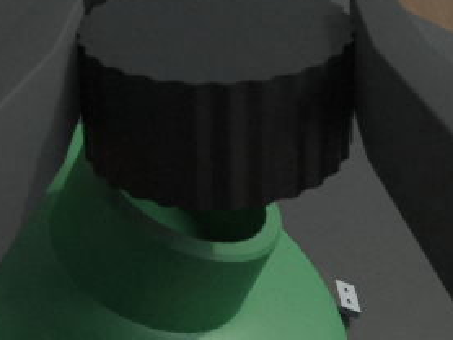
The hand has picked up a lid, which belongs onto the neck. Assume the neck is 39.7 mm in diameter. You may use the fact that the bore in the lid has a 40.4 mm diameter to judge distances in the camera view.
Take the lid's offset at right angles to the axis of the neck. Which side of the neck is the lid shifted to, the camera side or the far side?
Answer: The camera side, 7.6 mm.
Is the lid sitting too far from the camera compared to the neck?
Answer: No
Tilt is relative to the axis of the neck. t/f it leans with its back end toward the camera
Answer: true
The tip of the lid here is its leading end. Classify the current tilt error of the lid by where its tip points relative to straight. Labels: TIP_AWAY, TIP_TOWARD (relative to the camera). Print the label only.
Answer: TIP_AWAY
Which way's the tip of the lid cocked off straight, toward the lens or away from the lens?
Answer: Away
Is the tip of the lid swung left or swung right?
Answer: It's swung right.
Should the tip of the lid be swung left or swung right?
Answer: It should be swung left.
